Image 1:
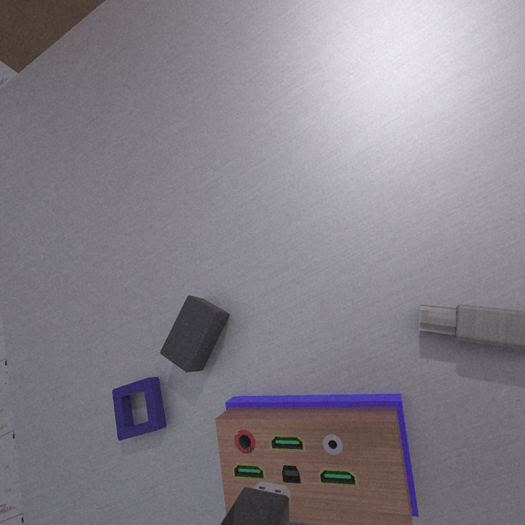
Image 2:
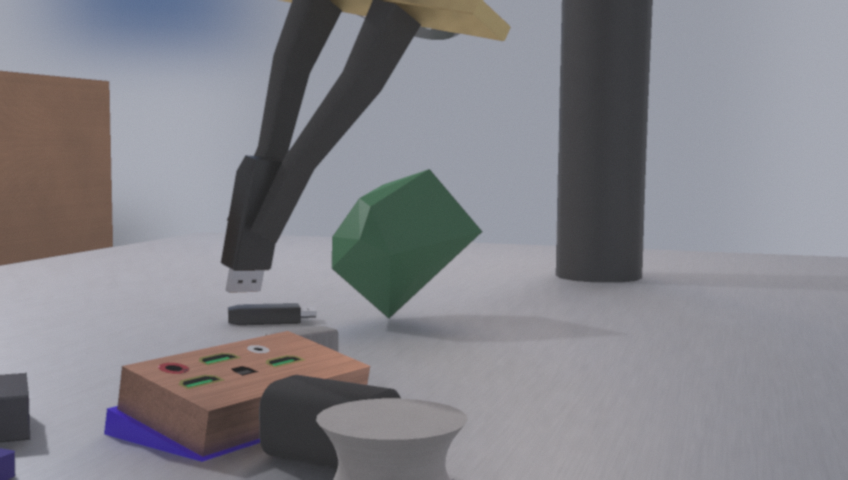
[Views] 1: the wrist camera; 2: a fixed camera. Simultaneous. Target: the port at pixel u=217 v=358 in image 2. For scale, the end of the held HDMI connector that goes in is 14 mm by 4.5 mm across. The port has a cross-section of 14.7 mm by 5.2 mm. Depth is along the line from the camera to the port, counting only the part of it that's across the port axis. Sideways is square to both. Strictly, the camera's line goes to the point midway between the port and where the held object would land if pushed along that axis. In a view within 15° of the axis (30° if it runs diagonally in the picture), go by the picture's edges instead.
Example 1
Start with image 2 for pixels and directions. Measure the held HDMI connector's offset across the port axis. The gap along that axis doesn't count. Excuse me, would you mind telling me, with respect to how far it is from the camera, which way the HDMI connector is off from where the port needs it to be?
Too near the camera
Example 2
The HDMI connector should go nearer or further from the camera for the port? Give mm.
Further, 1.6 mm.
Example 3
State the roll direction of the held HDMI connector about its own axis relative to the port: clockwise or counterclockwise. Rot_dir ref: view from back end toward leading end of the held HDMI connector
clockwise
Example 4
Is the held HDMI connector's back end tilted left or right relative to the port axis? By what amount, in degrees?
2.3° right
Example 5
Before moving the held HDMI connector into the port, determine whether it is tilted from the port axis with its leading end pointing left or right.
left
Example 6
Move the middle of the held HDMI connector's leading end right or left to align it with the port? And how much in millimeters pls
5.3 mm left
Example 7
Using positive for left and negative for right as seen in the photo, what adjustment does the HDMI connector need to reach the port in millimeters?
+5.3 mm
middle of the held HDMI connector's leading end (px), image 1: [273, 488]
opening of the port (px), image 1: [286, 442]
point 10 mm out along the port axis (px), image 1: [279, 453]
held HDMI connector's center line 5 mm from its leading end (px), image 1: [269, 497]
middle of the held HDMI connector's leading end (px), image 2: [241, 290]
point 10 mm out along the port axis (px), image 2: [221, 332]
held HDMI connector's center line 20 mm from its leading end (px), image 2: [250, 238]
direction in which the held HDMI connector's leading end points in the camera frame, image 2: [-0.20, 0.96, 0.19]
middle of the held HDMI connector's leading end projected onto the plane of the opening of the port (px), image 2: [232, 361]
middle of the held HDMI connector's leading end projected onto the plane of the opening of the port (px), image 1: [293, 454]
